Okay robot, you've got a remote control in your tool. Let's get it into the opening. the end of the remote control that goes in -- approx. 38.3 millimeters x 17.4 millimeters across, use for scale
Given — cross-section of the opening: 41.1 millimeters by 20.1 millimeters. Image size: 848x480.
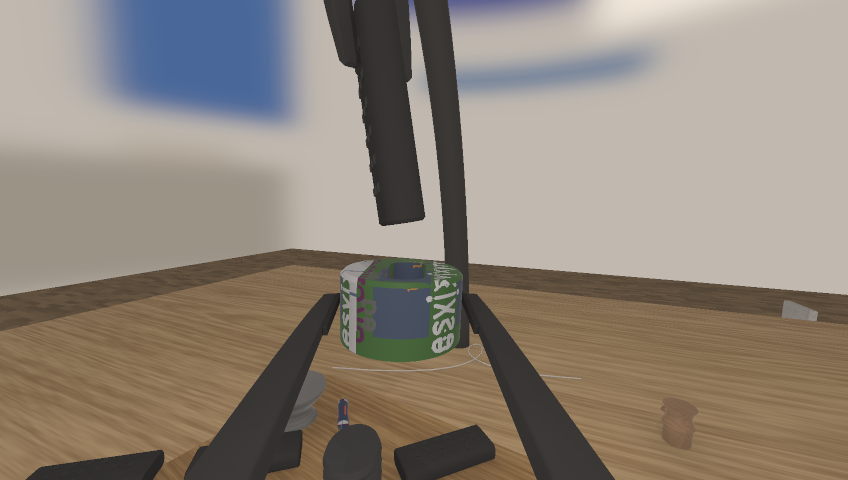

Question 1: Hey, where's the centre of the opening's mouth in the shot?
[406, 269]

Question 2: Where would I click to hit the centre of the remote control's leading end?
[401, 223]

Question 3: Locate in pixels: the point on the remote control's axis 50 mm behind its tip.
[385, 116]

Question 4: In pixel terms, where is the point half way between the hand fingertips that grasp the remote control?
[379, 73]

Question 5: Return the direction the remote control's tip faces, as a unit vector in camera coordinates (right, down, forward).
[0.14, 0.99, 0.05]

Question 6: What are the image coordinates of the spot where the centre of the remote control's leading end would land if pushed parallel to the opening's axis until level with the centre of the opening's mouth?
[399, 275]

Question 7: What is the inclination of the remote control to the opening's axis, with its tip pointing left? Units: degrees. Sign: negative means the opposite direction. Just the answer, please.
-10

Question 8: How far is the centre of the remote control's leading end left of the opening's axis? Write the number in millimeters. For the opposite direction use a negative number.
3

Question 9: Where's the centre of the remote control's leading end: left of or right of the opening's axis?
left

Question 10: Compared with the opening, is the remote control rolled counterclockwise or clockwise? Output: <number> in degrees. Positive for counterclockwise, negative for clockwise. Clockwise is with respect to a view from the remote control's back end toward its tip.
16

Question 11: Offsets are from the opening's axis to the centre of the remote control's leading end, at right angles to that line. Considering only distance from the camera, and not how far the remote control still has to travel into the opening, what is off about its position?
It is too close to the camera

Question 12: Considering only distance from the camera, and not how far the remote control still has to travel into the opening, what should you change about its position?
Move it farther from the camera

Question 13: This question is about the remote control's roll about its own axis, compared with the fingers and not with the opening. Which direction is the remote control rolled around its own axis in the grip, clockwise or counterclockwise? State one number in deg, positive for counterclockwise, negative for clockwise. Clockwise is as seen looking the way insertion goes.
-32

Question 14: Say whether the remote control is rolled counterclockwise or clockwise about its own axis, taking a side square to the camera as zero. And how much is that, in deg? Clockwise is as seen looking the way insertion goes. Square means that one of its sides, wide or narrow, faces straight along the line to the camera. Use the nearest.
counterclockwise, 11 deg

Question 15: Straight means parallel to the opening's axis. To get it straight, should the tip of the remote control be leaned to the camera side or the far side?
Lean it 4° to the far side.
